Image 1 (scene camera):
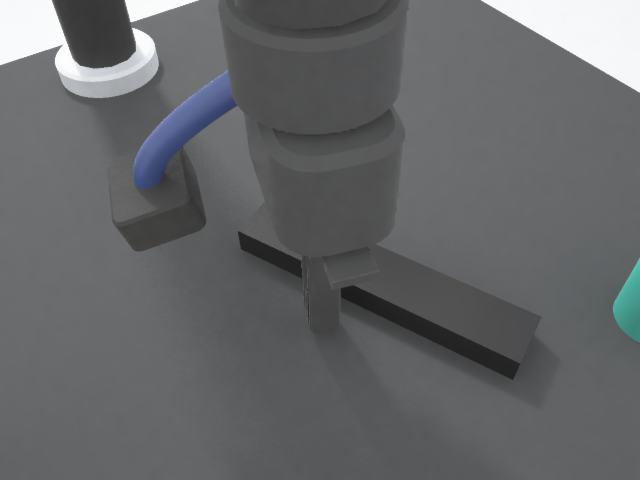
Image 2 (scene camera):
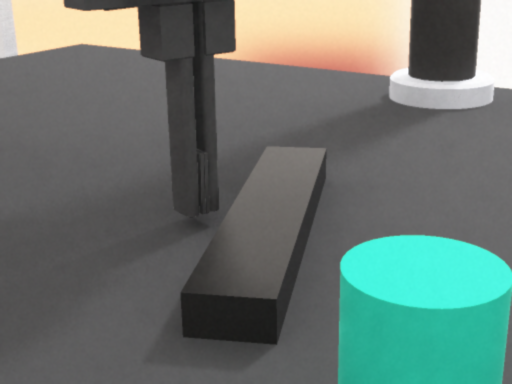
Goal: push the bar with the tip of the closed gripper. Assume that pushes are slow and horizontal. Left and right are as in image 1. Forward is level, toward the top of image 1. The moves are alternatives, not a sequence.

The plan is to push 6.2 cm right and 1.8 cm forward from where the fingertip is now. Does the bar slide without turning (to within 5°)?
No.

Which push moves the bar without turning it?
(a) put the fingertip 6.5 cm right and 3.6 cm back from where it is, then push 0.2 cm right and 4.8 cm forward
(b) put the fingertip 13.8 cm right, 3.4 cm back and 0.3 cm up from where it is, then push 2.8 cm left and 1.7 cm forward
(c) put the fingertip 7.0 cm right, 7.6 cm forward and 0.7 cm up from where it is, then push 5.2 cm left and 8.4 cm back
(b)

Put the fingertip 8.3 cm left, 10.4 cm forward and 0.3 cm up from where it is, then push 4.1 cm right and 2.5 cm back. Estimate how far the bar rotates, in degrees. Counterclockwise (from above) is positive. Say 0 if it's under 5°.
0

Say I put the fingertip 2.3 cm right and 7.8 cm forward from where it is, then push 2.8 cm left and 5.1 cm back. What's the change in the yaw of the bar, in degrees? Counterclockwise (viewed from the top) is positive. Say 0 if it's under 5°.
28

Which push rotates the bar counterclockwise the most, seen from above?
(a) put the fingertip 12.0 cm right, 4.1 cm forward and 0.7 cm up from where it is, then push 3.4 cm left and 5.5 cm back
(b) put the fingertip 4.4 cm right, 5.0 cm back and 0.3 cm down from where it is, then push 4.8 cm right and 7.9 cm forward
(b)

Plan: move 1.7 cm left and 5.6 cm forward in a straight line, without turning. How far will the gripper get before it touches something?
About 1.9 cm

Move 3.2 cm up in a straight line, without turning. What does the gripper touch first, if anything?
Nothing

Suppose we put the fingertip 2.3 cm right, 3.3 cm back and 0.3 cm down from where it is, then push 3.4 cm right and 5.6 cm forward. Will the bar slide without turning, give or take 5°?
No.

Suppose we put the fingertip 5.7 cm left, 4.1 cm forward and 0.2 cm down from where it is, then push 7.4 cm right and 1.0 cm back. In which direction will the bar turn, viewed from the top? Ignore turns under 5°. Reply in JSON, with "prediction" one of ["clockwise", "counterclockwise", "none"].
{"prediction": "clockwise"}

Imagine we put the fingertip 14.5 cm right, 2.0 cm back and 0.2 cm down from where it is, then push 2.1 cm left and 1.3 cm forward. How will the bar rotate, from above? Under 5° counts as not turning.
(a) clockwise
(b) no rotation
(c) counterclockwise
b

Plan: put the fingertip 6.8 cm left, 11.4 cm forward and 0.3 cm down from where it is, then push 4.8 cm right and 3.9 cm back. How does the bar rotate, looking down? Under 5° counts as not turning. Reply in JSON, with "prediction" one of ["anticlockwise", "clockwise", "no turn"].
{"prediction": "no turn"}

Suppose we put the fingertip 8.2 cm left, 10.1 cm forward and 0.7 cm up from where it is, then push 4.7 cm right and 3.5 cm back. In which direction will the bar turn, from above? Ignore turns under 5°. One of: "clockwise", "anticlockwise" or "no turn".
no turn

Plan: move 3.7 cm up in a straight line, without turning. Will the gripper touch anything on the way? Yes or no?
No

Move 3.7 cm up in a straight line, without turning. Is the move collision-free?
Yes
